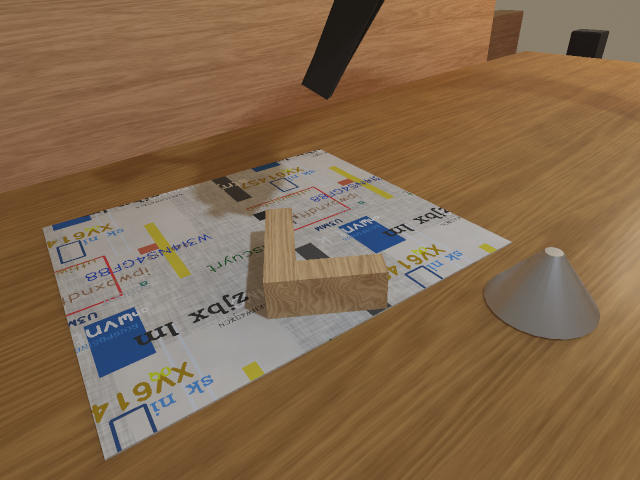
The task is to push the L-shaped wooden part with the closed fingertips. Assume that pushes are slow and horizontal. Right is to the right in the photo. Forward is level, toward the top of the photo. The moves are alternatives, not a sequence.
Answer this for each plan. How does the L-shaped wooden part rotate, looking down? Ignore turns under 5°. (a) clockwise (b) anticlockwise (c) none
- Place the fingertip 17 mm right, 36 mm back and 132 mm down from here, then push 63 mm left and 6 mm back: b
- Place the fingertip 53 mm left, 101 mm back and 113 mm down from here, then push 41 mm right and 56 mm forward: b
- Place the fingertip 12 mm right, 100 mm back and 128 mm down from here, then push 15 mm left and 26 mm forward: c
